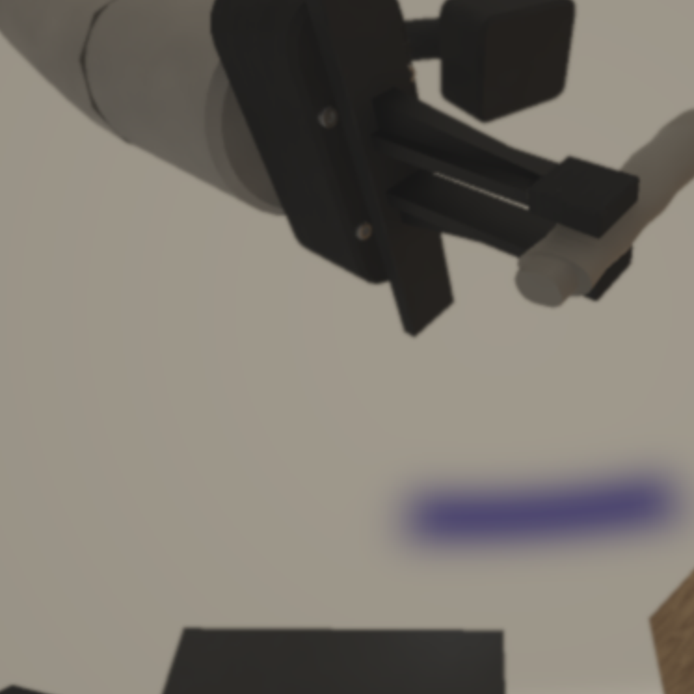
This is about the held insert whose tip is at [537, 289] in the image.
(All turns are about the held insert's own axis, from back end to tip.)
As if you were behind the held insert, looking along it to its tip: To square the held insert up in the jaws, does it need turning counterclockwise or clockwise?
Counterclockwise
